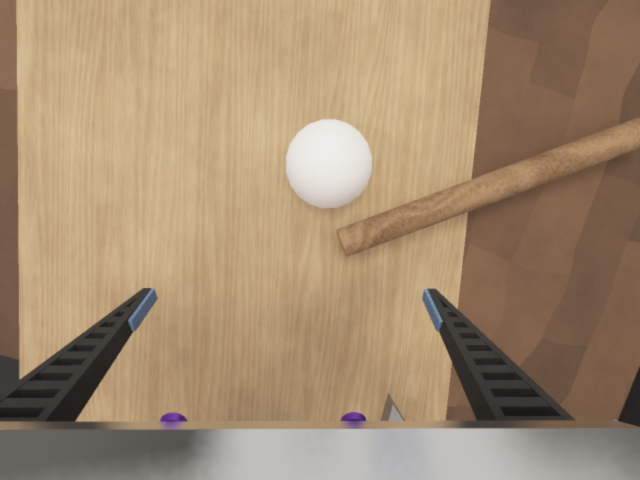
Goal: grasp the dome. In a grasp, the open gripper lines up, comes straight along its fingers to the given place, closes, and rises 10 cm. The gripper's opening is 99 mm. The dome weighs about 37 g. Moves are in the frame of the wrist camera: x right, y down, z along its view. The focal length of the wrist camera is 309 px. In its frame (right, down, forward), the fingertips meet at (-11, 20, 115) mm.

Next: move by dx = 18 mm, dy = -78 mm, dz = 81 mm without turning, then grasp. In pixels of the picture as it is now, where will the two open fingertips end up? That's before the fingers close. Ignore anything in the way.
(253, 147) and (409, 148)

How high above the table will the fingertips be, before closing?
25 mm

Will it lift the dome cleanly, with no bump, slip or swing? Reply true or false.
false
